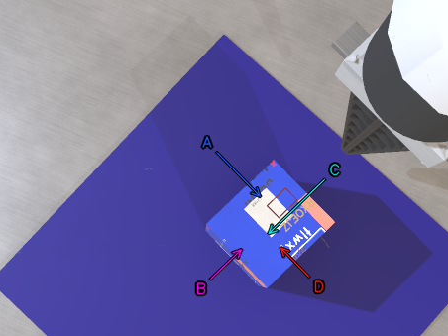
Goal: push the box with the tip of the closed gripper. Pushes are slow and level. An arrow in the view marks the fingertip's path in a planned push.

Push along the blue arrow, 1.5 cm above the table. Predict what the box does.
It slides, and turns clockwise by about 10° (seen from above).
